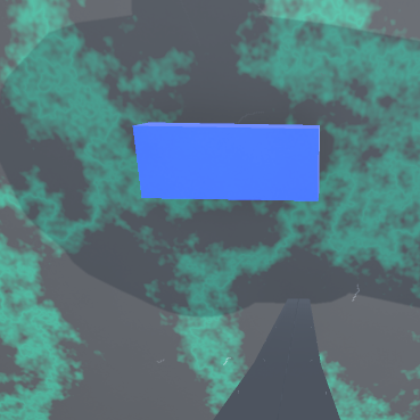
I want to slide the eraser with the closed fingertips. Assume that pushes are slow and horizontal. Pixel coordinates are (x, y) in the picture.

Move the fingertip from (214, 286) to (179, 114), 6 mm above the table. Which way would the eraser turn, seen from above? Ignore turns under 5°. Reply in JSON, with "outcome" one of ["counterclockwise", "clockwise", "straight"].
{"outcome": "clockwise"}
